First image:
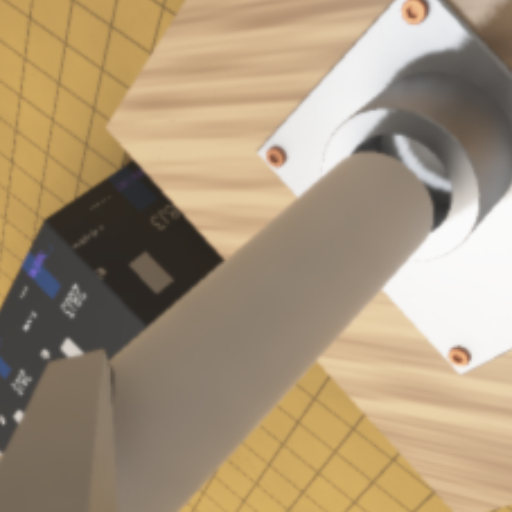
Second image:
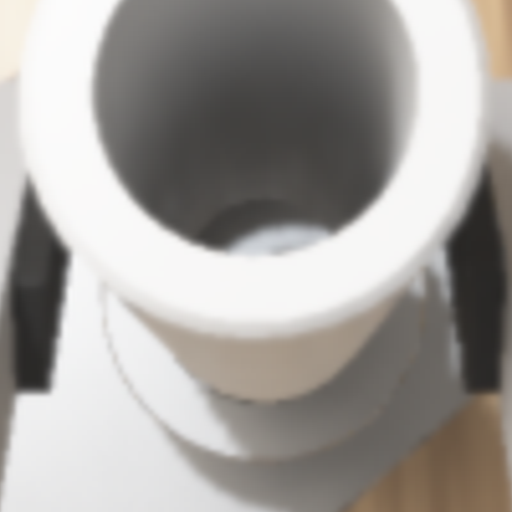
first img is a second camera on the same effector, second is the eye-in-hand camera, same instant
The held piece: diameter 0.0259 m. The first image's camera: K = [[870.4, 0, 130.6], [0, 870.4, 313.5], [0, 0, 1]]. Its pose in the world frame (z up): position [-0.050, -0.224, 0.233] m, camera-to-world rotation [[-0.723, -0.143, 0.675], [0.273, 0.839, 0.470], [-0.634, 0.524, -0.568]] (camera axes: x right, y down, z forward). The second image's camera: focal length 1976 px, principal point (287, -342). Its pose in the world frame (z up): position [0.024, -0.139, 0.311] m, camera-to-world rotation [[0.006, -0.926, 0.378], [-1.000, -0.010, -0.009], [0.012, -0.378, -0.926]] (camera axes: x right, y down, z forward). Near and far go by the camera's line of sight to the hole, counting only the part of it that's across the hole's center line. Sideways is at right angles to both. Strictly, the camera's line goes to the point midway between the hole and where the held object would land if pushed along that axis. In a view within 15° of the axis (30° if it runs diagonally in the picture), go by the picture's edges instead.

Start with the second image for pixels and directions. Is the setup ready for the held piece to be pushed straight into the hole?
Yes. It's lined up and straight, so guide it straight in.
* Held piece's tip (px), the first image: (377, 206)
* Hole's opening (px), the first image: (396, 188)
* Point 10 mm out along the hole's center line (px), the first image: (375, 208)
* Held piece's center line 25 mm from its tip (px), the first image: (319, 262)
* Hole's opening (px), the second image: (263, 286)
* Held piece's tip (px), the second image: (264, 279)
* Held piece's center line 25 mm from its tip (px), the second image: (263, 259)
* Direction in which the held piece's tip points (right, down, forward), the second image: [-0.01, 0.38, 0.93]
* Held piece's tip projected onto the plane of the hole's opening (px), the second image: (263, 286)
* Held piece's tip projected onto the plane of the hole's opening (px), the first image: (395, 188)
